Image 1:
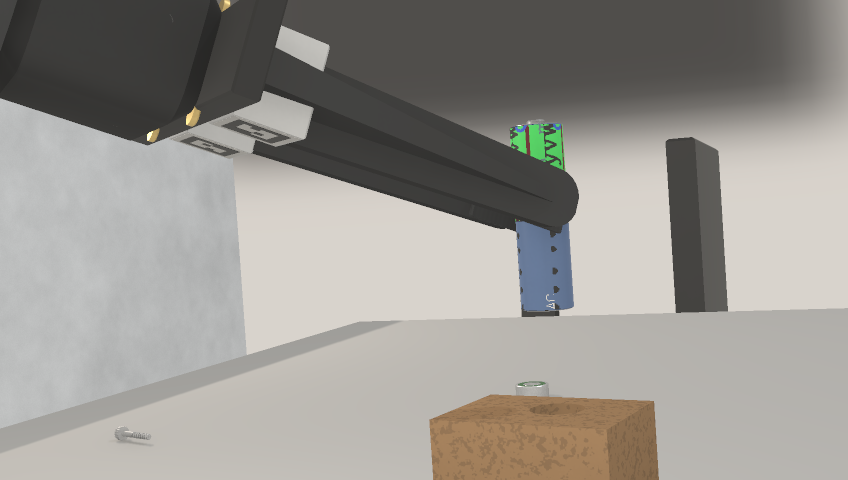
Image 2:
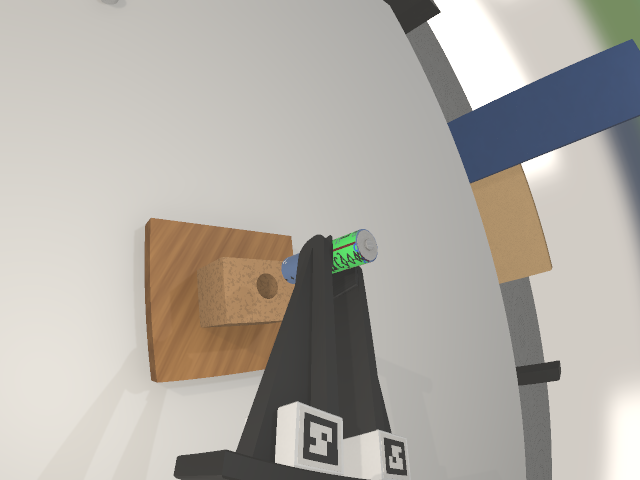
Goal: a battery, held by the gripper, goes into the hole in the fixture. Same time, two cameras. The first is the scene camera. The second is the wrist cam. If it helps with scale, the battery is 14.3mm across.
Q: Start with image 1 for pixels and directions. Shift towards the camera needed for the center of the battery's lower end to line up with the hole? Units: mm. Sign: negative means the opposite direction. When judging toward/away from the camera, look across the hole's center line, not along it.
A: 4.1

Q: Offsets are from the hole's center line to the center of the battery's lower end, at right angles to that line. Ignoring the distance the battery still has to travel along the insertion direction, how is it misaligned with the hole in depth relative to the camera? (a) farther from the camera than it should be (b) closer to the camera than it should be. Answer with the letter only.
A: a

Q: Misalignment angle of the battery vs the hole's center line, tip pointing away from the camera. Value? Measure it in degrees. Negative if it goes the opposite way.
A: 0

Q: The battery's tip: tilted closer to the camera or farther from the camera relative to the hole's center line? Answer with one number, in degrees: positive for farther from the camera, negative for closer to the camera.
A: 0
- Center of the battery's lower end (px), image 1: [547, 308]
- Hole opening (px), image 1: [557, 408]
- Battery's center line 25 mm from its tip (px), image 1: [541, 217]
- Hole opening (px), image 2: [267, 286]
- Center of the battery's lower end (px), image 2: [292, 270]
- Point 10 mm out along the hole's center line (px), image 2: [277, 283]
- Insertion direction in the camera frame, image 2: [-0.68, 0.27, 0.68]
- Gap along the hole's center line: 26.6 mm
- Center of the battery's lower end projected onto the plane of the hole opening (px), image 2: [263, 280]
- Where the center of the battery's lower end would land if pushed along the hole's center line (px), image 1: [553, 406]

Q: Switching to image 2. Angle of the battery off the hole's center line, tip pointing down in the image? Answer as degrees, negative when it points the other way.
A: 0

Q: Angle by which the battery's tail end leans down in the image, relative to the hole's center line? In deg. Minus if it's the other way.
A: 0
